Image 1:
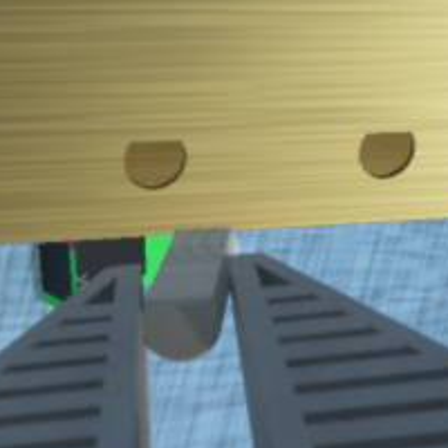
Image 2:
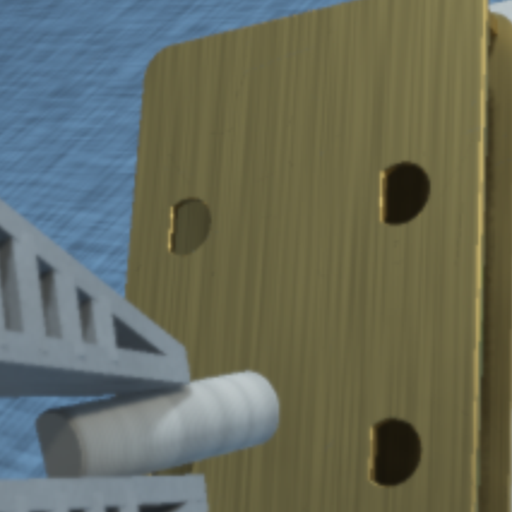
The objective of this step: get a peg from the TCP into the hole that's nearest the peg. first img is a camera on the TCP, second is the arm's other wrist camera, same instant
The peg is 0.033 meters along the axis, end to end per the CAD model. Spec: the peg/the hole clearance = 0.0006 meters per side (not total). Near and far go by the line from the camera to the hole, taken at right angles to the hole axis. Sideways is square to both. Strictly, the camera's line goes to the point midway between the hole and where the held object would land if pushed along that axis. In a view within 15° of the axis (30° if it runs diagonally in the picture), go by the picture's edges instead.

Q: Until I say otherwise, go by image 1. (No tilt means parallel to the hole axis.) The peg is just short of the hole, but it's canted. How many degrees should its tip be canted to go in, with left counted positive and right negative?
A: +12°
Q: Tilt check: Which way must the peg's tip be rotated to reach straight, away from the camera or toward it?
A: The tip must be rotated 18° toward the camera.
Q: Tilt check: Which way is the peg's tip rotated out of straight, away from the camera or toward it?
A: The tip is rotated 18° away from the camera.
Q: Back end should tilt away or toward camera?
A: away
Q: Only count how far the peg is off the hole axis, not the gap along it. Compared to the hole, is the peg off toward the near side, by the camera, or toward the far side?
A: Toward the near side, 1.1 mm.
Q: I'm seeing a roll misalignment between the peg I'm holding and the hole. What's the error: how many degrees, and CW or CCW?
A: 7° CCW
